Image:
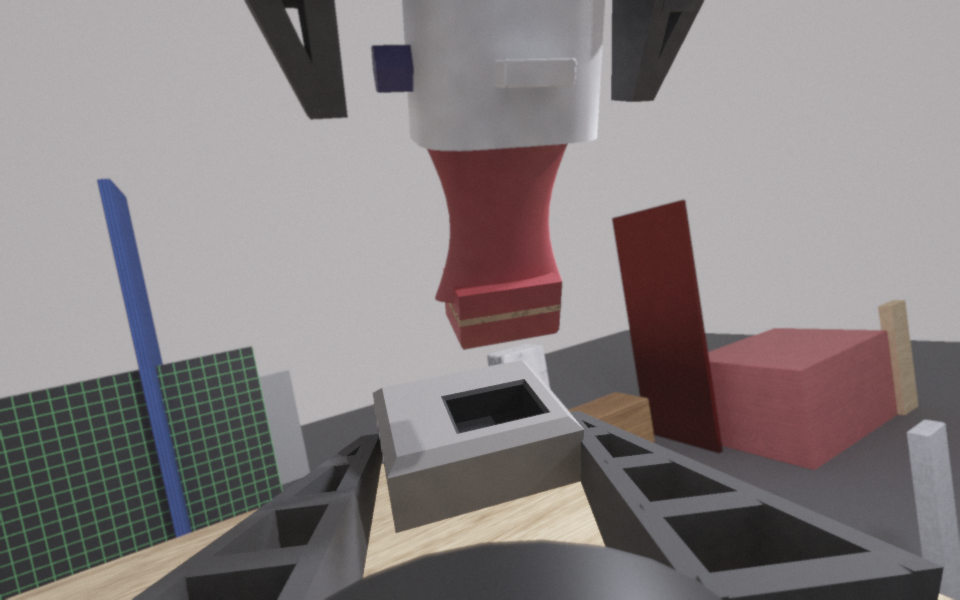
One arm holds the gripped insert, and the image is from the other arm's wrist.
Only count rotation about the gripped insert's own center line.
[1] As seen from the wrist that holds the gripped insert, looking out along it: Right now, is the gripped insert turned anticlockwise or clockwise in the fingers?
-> clockwise
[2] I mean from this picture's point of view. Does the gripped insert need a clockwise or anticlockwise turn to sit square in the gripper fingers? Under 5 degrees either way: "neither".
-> anticlockwise
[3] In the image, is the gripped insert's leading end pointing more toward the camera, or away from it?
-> away
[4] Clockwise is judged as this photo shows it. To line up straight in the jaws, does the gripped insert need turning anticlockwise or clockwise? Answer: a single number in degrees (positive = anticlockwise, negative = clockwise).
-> 7
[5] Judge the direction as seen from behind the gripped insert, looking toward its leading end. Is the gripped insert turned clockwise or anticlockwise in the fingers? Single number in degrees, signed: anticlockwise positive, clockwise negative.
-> -7
